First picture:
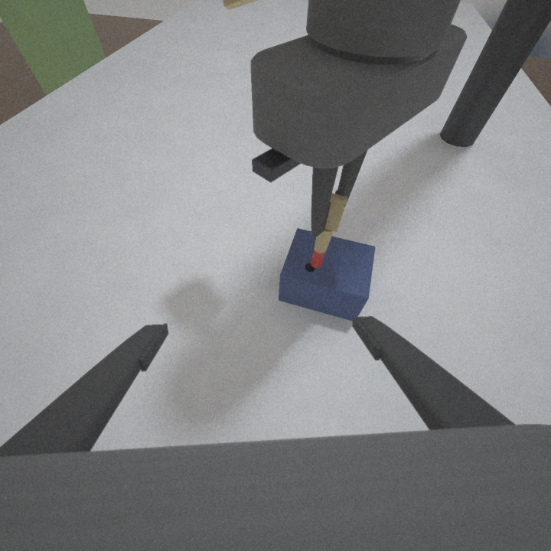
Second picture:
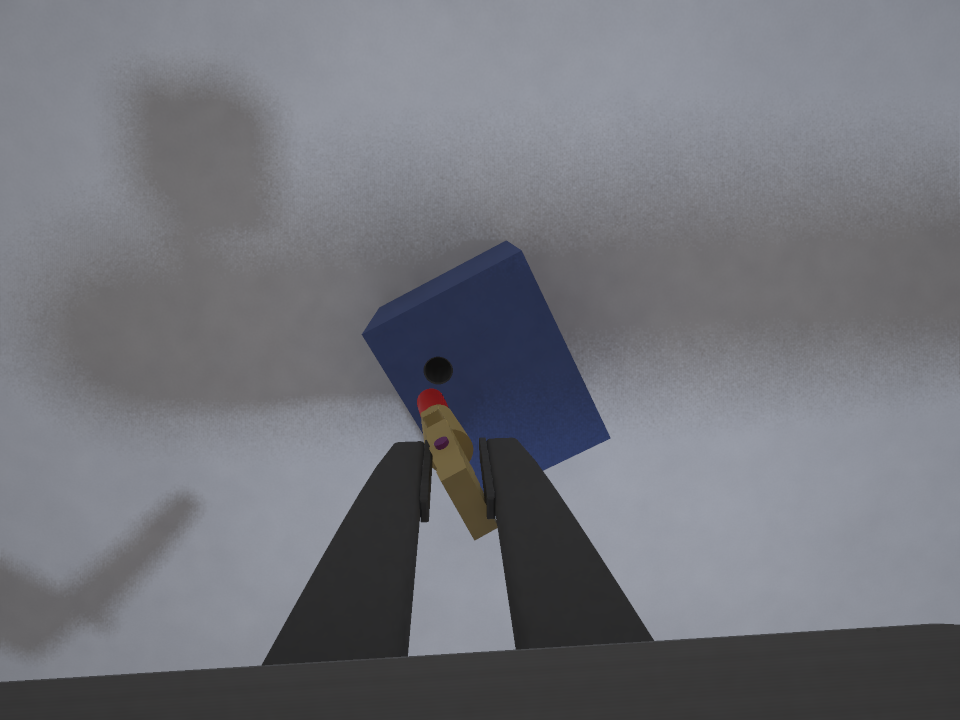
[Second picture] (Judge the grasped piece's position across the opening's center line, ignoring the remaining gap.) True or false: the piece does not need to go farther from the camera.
True
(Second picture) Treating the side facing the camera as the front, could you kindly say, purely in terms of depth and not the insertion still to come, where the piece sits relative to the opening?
Behind it
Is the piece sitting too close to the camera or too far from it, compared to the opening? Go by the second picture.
Too far
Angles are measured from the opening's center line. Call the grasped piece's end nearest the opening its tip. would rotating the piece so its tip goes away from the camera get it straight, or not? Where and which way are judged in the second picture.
no
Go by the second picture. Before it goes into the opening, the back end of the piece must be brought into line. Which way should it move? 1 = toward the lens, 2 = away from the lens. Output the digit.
2
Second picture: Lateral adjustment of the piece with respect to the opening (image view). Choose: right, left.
Right
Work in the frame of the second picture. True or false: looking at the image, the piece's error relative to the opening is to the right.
False
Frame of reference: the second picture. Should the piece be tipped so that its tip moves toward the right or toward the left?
Its tip should move toward the right.
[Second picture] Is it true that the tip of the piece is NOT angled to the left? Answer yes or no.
no
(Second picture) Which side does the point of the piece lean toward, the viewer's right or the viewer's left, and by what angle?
The viewer's left, 9°
